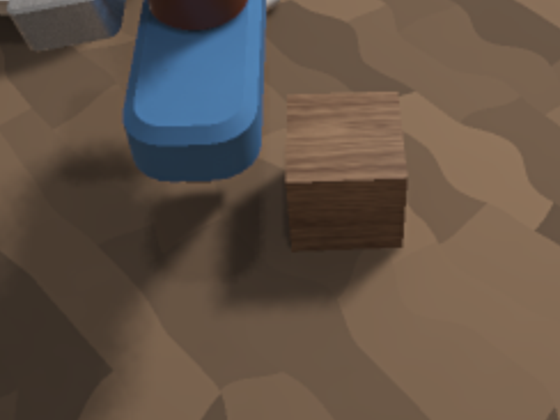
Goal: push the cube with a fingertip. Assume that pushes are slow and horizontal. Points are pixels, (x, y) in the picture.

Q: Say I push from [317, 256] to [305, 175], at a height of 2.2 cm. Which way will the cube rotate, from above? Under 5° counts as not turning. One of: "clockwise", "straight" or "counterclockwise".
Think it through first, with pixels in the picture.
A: In the picture, it goes mostly up.
The center of mass is at [345, 171]. Projected to the push's height, it's at [345, 178].
The push's line passes left of the center of mass.
Pushing up, left of the center of mass, turns it clockwise.
Answer: clockwise
